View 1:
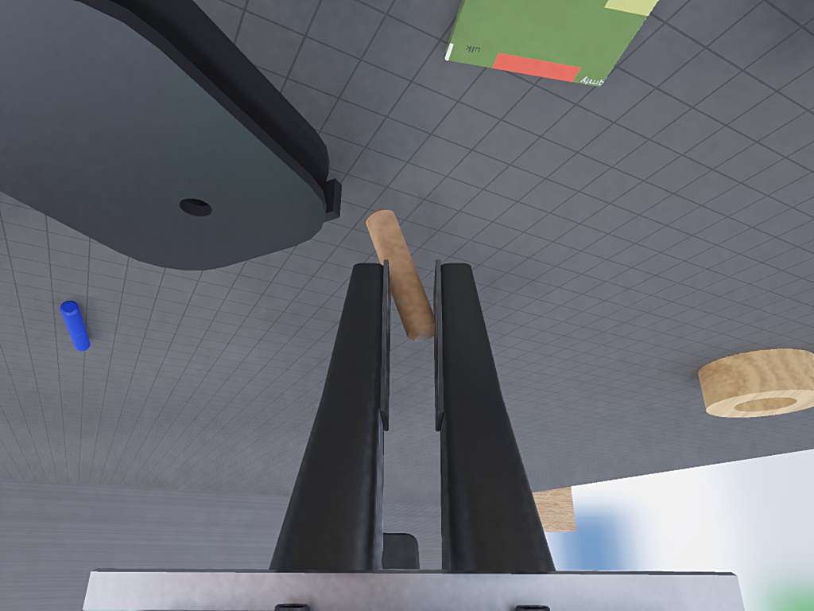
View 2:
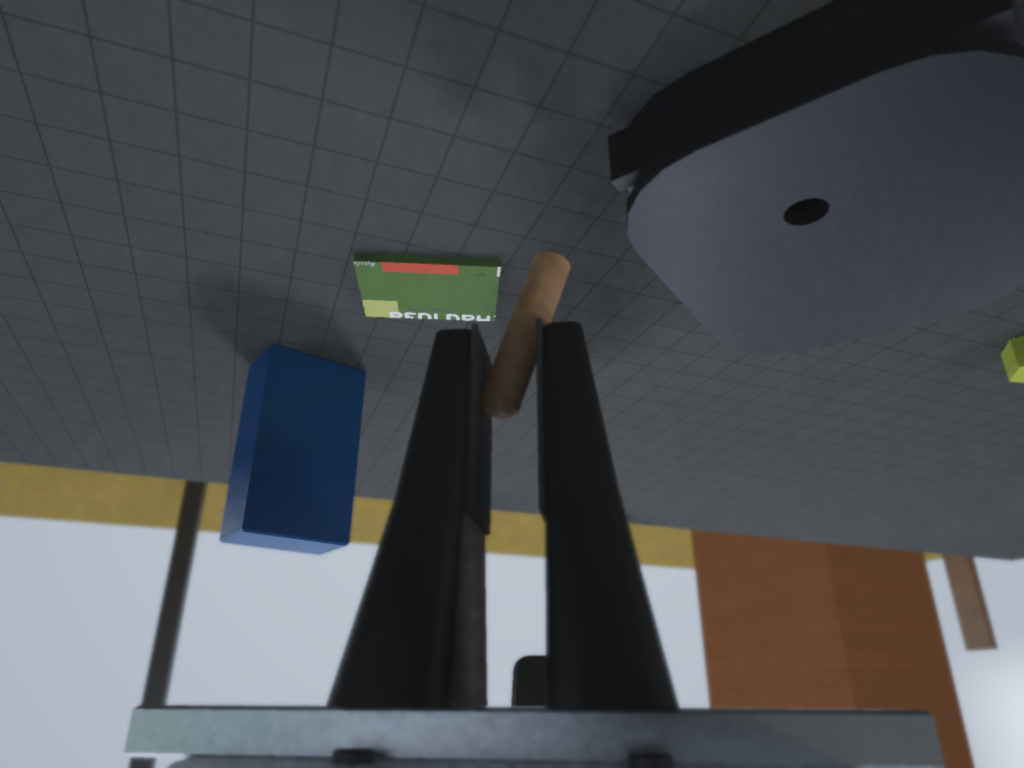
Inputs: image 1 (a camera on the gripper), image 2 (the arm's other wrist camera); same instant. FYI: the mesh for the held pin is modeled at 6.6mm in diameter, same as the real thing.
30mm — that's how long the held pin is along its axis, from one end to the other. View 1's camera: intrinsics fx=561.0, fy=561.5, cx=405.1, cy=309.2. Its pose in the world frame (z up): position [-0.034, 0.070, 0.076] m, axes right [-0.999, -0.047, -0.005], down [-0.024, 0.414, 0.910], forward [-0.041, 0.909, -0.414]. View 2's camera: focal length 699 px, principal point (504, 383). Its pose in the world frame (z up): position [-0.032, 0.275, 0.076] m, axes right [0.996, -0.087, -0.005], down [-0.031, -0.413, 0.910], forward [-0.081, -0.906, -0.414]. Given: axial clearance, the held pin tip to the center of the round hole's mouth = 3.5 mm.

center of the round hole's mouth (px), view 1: (195, 207)
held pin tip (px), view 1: (378, 215)
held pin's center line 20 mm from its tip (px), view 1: (408, 293)
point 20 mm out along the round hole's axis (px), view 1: (180, 286)
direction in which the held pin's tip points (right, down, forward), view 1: [-0.32, -0.86, 0.39]
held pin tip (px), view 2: (554, 257)
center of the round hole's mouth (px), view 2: (806, 212)
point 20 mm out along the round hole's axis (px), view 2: (829, 318)
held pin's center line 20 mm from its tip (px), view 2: (516, 357)
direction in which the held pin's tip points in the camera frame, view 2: [0.33, -0.88, 0.36]
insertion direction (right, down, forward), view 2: [0.01, -0.91, 0.41]
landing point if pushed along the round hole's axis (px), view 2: (553, 240)
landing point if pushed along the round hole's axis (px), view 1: (379, 201)
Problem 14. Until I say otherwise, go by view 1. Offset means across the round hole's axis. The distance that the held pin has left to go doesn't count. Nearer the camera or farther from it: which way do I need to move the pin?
Farther from it.
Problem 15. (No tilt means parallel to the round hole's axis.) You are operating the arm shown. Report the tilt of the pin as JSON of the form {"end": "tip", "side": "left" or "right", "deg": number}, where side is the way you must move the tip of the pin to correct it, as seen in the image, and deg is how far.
{"end": "tip", "side": "right", "deg": 18}
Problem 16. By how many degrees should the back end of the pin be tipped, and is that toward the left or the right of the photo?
18°, toward the left.
